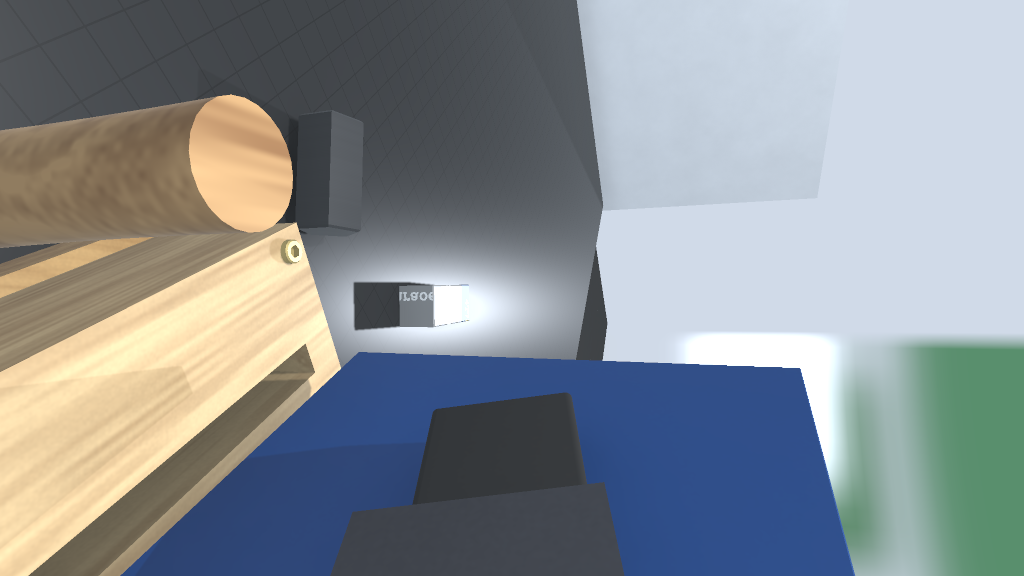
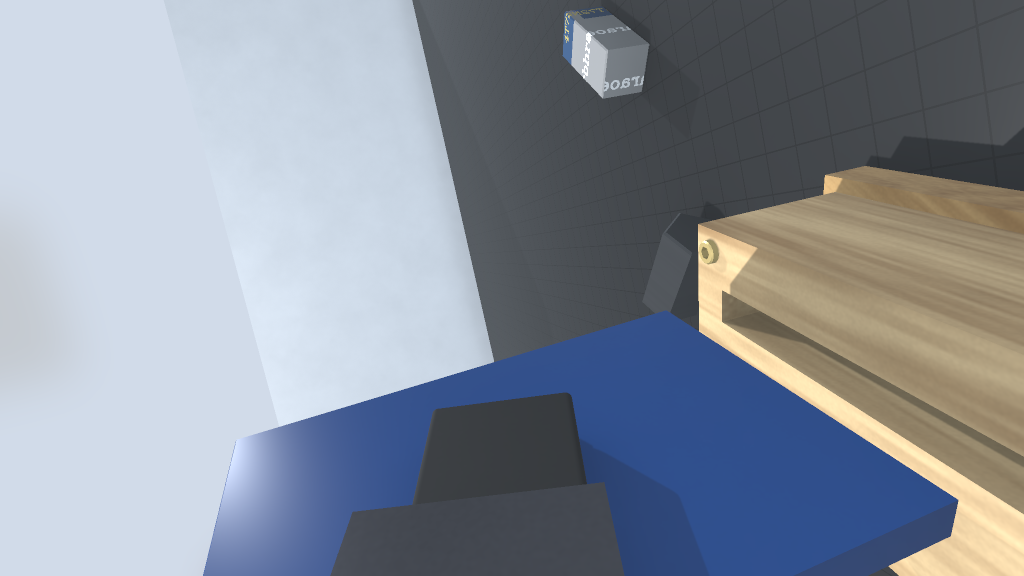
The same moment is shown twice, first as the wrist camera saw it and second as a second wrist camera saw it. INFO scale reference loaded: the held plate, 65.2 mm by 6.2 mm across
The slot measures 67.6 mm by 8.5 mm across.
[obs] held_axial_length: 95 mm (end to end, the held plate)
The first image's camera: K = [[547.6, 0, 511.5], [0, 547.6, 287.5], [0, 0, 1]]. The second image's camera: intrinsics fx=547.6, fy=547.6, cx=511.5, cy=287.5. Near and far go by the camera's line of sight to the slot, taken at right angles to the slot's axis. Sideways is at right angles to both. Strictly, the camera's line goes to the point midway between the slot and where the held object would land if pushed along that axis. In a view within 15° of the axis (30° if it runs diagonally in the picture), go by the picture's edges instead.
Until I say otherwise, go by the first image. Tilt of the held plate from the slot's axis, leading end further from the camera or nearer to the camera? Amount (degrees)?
further, 2 degrees

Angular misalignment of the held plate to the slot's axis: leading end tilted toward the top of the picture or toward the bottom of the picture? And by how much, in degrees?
up, 1 degree

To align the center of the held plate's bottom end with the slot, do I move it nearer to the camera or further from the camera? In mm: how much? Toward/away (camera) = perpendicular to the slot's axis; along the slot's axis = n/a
nearer, 0.4 mm

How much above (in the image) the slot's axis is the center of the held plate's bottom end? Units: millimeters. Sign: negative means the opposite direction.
-0.1
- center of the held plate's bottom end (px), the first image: (268, 453)
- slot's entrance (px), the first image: (209, 447)
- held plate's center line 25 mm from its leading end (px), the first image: (380, 467)
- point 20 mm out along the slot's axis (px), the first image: (293, 455)
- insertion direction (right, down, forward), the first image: [-0.95, 0.02, 0.31]
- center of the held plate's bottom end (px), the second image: (769, 390)
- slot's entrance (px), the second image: (834, 373)
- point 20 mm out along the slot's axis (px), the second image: (740, 402)
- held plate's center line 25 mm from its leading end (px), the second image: (647, 434)
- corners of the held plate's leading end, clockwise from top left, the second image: (667, 310), (959, 499), (952, 535), (668, 333)
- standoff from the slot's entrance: 13.9 mm
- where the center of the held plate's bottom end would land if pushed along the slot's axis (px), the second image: (833, 370)
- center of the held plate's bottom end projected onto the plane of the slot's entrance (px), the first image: (211, 448)
